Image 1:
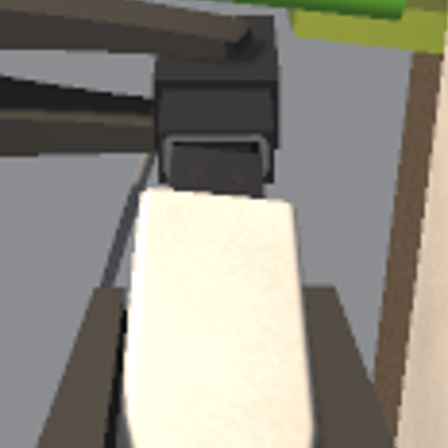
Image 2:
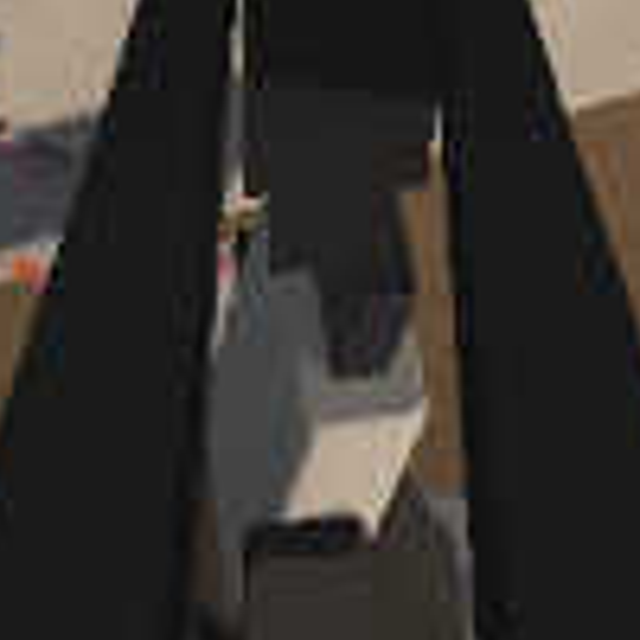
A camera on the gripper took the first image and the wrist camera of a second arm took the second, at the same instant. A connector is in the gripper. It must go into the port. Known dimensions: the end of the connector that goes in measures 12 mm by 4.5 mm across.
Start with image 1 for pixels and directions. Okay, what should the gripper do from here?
Swing the connector's tail end 9° to the near side, pivoting on its leading end. Turn it 8° counterclockwise, as seen from its tail end. Shift the connector 3.7 mm to the far side. Then push it straight in.
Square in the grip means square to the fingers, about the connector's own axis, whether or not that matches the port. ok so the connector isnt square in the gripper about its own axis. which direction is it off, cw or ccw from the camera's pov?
cw
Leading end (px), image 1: [215, 162]
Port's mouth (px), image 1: [215, 157]
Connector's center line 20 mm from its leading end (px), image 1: [215, 271]
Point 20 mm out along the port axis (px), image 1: [213, 235]
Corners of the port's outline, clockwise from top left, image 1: [171, 141], [260, 141], [260, 172], [171, 173]
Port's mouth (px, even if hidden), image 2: [325, 155]
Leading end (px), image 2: [373, 213]
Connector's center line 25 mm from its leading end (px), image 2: [314, 373]
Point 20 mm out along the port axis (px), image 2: [321, 296]
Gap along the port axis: 8.4 mm
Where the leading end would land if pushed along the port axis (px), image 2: [377, 151]
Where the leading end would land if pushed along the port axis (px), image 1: [216, 133]
